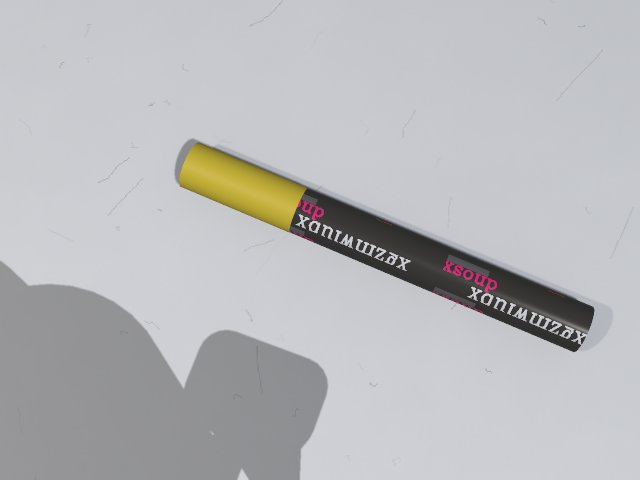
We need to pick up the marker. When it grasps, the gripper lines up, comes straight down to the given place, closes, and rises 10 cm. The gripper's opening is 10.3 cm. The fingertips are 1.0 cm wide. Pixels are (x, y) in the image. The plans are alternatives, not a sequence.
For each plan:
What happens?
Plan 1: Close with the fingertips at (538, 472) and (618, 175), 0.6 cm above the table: It's held firmly, and lifts cleanly.
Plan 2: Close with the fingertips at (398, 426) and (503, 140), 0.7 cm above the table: It's held firmly, and lifts cleanly.
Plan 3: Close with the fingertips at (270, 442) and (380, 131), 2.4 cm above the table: The fingers miss it, and close on air.
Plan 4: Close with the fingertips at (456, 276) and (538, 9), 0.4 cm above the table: A finger hits the marker on the way in.
